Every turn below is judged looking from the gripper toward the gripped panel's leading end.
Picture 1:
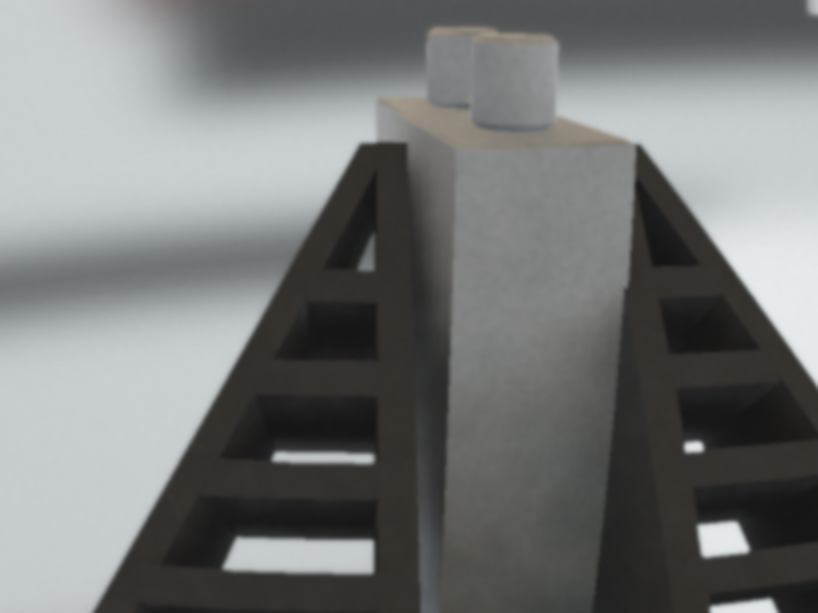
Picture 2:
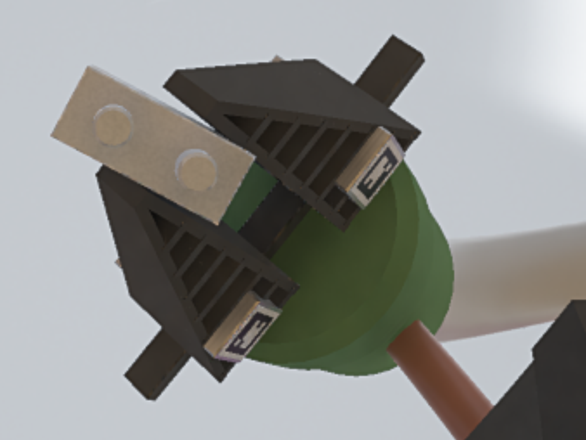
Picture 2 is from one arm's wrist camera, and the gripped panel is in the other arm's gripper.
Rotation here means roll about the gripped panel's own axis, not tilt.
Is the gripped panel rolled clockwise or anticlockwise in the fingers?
clockwise
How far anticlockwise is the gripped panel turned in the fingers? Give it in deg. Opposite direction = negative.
-9
